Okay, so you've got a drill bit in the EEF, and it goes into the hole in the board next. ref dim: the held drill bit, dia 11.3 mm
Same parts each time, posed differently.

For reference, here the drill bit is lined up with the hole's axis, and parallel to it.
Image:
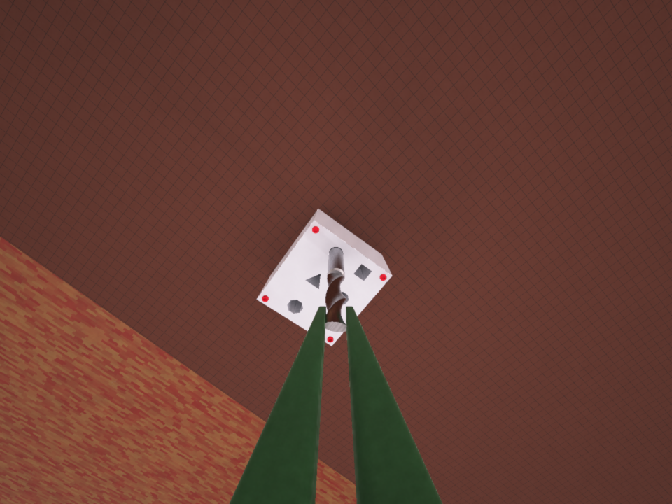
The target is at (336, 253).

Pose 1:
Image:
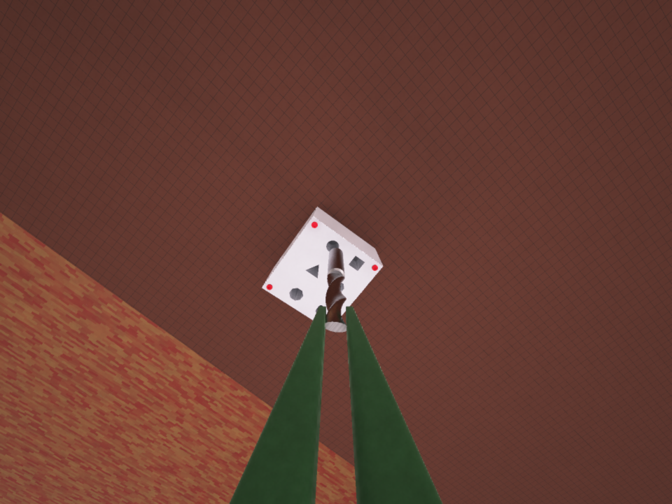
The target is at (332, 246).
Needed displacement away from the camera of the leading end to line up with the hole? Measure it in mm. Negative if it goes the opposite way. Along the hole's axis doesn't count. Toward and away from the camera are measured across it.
2
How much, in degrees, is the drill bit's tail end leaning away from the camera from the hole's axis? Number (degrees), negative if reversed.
0.0
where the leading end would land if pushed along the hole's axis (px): (336, 244)

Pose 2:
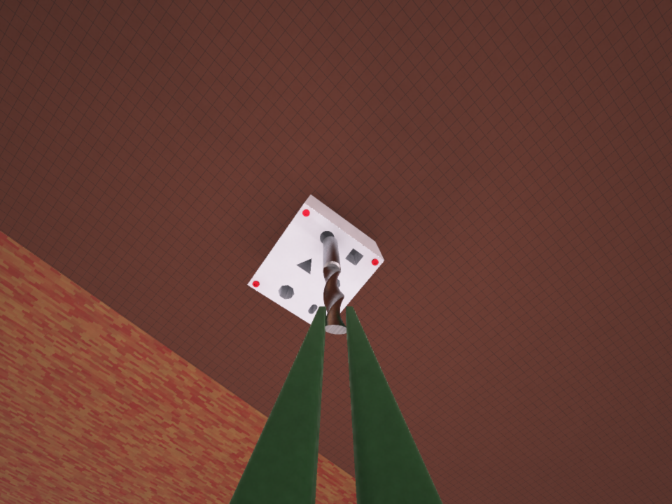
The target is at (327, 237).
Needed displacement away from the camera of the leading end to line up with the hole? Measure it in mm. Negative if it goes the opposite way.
-3
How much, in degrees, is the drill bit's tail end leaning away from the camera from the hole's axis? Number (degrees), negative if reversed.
5.6
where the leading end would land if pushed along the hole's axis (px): (330, 241)

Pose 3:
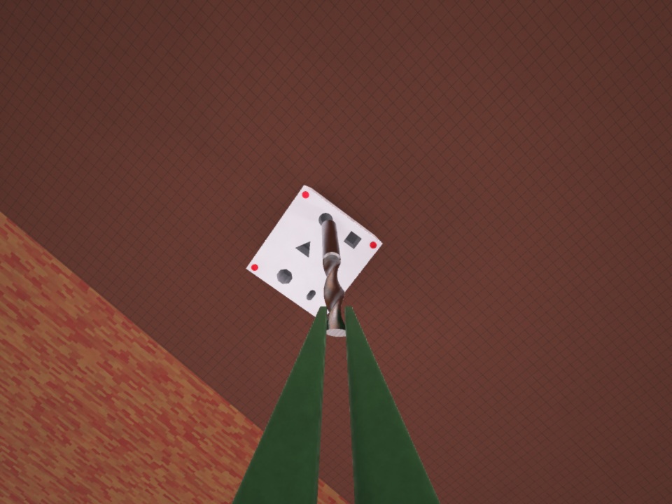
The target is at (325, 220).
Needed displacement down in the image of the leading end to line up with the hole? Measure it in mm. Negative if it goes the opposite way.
-3
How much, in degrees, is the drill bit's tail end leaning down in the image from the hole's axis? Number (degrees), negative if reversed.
22.4
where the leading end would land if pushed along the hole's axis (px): (329, 224)

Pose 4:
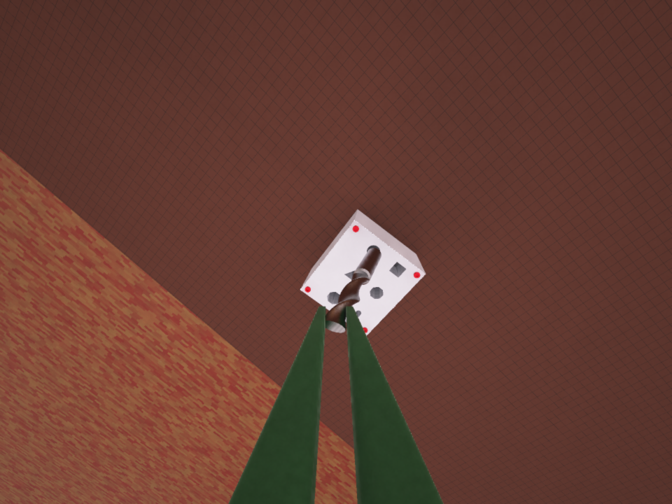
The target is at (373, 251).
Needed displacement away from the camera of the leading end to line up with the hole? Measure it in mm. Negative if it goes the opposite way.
6
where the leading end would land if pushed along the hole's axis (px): (374, 245)

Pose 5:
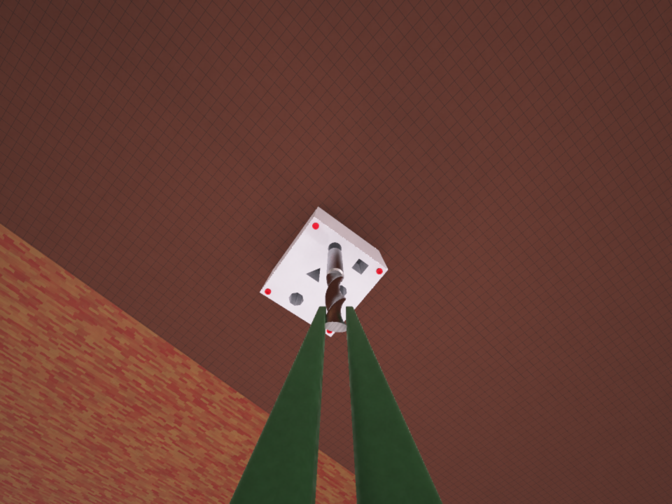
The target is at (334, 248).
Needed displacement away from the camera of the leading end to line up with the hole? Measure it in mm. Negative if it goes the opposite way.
0
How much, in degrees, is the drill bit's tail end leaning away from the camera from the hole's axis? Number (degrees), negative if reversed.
0.0
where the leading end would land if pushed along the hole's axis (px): (334, 248)

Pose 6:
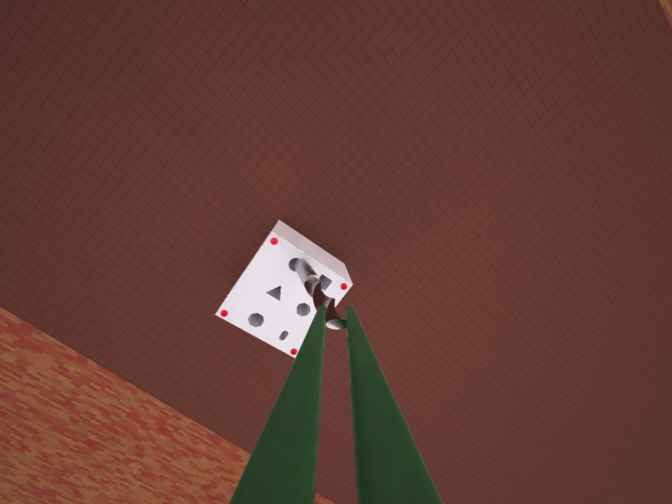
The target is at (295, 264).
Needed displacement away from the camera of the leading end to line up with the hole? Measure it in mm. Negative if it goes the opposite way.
1
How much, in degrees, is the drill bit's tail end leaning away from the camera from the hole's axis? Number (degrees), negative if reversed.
-4.6
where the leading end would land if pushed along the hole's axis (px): (301, 264)

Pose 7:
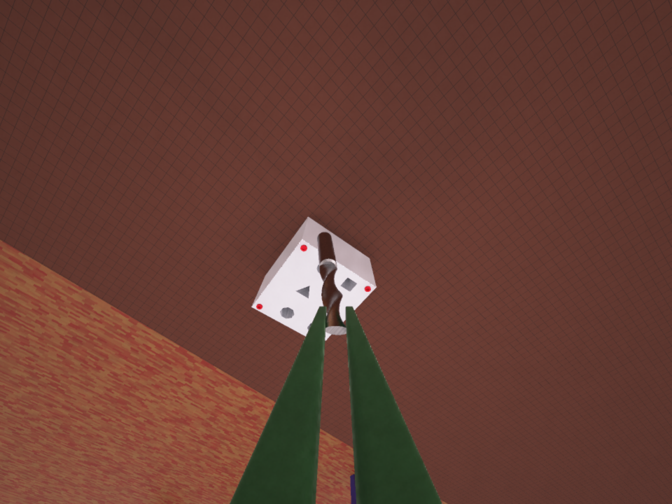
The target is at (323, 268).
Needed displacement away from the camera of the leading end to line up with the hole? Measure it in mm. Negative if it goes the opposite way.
32
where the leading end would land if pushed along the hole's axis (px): (324, 234)
